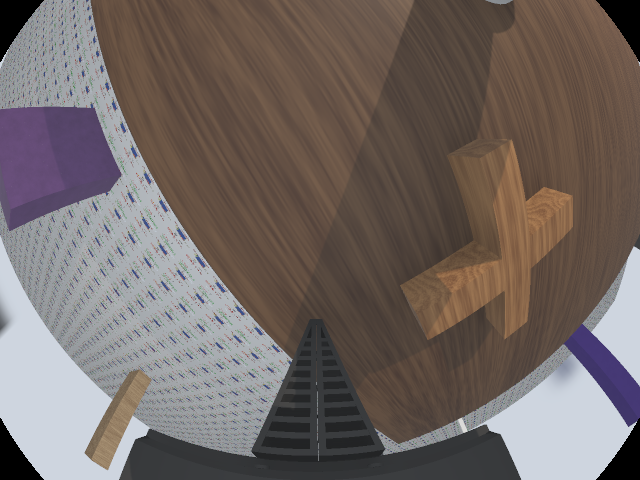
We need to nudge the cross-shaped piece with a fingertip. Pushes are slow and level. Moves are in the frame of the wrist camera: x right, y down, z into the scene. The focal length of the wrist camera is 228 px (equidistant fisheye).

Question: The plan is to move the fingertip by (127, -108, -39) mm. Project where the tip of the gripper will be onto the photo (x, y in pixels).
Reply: (527, 146)

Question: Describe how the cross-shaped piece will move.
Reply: It slides, and turns clockwise by about 45° (seen from above).

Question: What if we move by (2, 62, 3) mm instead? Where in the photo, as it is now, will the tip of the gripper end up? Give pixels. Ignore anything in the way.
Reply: (319, 404)
